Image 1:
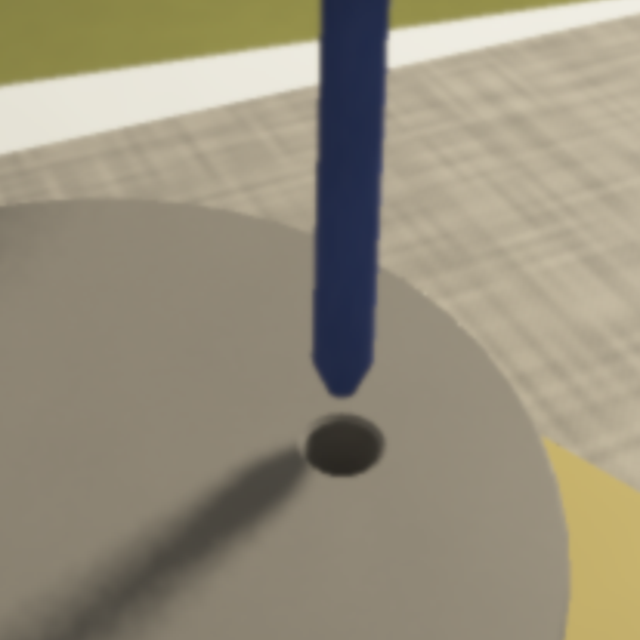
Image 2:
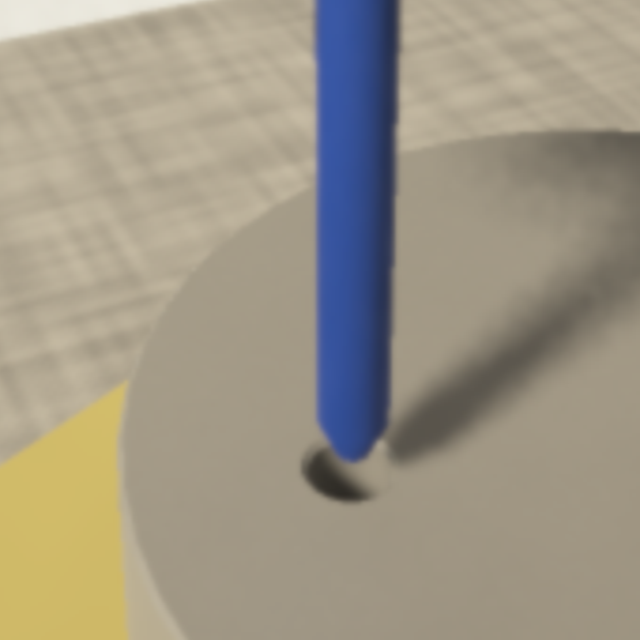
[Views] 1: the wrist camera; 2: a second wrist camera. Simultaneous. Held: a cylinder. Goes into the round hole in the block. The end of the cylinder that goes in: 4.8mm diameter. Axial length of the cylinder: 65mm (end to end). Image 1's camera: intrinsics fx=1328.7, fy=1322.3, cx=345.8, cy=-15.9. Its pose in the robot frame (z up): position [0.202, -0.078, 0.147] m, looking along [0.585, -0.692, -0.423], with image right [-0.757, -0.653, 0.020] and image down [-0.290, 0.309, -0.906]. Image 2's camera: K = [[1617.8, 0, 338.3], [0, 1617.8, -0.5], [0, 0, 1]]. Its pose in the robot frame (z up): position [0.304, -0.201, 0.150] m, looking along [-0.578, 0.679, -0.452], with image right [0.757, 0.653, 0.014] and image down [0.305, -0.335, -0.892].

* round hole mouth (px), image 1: (341, 444)
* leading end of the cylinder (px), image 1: (341, 388)
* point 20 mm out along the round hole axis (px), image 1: (347, 228)
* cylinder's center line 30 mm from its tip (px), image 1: (354, 34)
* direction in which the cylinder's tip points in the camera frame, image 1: [-0.03, 0.92, 0.38]
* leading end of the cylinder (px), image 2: (353, 448)
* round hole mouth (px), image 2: (350, 466)
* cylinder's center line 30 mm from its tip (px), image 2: (357, 57)
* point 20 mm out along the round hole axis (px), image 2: (355, 220)
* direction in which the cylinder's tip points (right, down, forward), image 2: [0.00, 0.87, 0.49]
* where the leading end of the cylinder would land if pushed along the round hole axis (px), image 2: (352, 489)
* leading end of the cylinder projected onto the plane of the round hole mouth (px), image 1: (340, 423)
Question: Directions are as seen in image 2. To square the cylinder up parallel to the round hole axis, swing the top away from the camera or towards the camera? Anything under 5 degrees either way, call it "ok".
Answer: ok
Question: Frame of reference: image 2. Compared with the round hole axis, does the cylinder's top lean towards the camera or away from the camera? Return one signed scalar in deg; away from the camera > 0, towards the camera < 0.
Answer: -2.6
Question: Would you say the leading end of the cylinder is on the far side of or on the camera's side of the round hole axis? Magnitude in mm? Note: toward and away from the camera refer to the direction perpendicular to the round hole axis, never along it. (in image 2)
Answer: camera's side, 2 mm
